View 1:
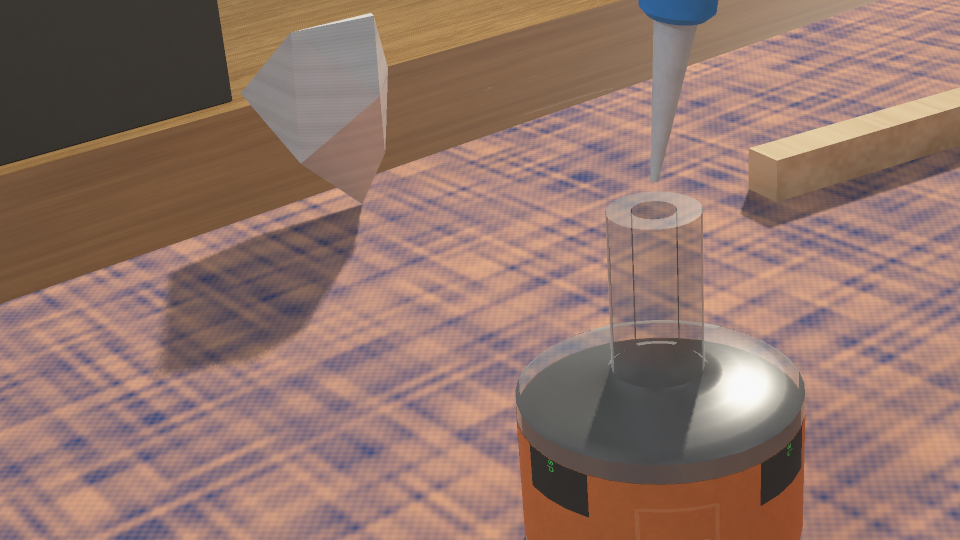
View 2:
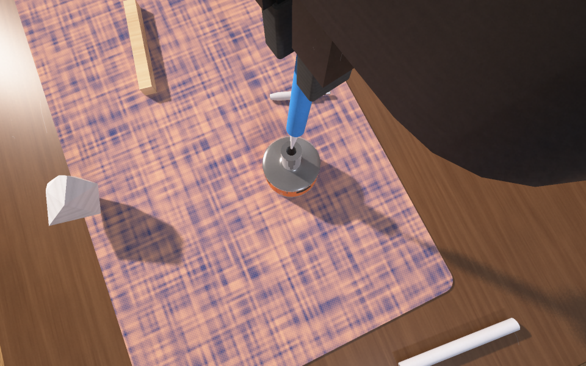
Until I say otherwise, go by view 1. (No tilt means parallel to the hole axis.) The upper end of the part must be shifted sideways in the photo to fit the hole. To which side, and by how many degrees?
Left, 8°
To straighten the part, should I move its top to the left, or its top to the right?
Top to the left
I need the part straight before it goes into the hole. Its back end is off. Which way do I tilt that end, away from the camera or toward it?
Away from the camera.
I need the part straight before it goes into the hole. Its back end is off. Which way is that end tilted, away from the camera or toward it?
Toward the camera.
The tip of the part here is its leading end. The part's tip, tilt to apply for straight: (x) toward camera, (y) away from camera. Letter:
x
